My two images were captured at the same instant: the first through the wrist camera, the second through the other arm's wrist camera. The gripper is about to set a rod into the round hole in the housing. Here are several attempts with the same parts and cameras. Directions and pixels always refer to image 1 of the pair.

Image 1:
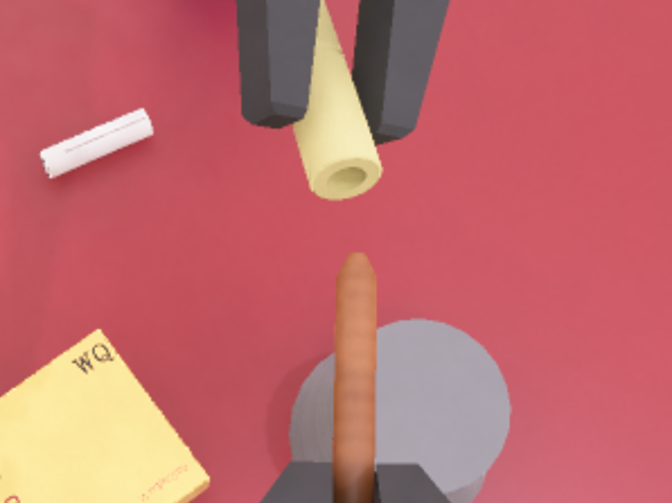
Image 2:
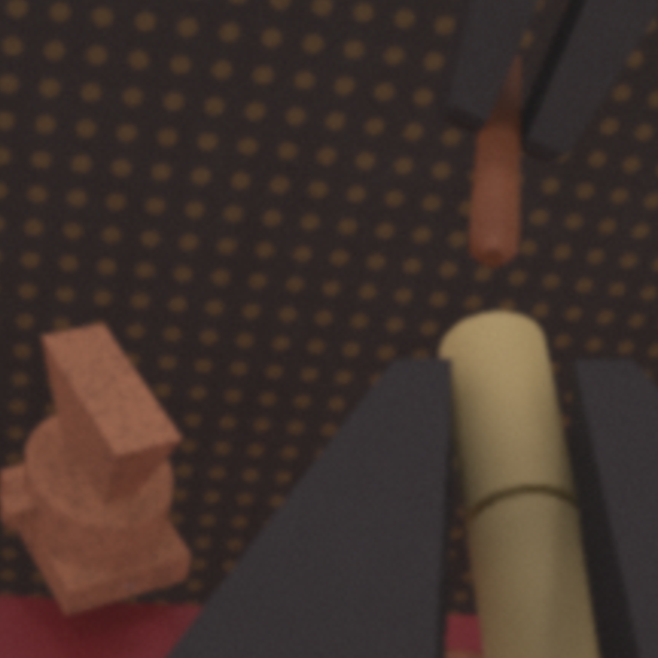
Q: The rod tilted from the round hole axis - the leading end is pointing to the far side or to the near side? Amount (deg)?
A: Near side, 9°
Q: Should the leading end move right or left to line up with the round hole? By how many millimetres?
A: Right, 2.1 mm
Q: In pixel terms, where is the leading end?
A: (357, 254)

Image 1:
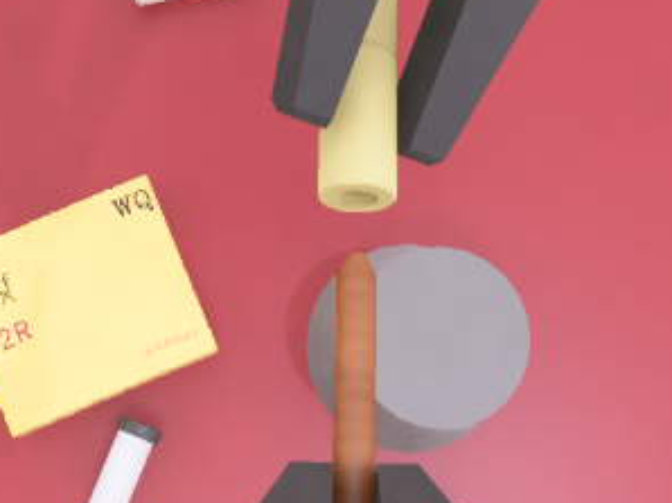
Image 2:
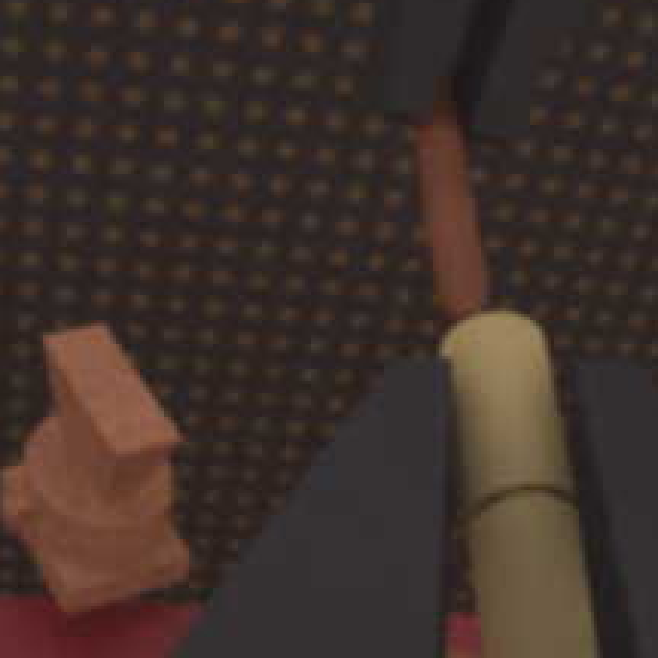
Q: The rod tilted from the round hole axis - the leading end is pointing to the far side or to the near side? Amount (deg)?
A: 0°
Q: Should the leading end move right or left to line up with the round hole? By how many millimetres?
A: Left, 0.1 mm
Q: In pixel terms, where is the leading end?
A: (357, 254)

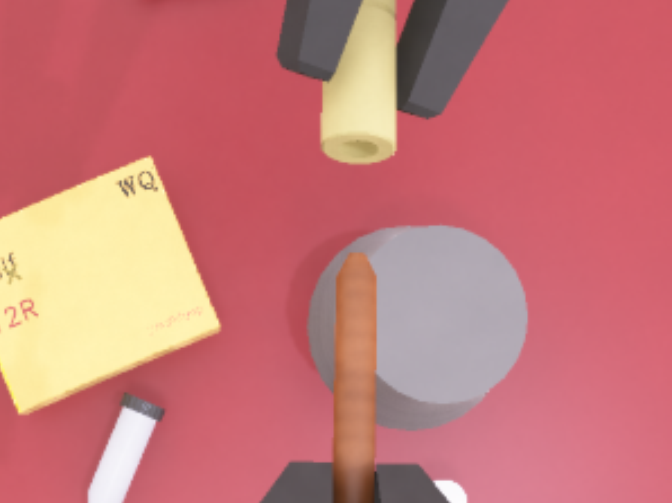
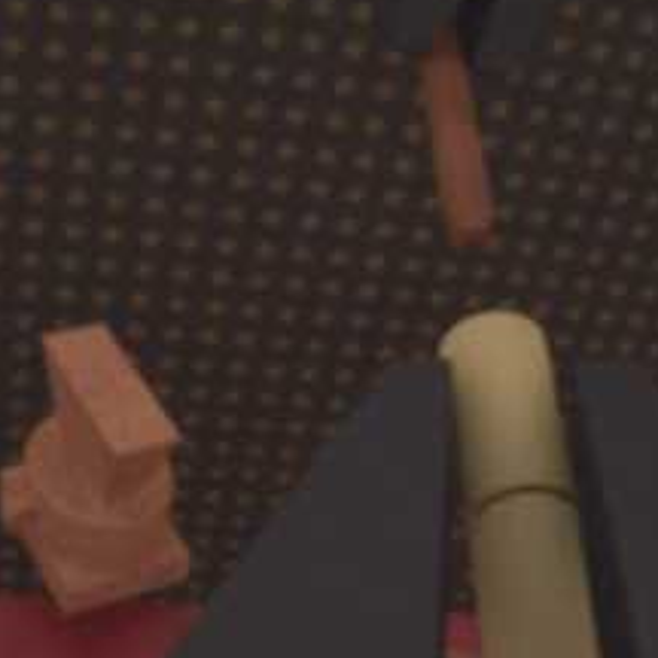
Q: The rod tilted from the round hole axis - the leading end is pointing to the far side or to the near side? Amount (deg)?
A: 0°
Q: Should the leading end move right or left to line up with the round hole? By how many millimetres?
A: 0.0 mm
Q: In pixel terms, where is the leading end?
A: (357, 254)
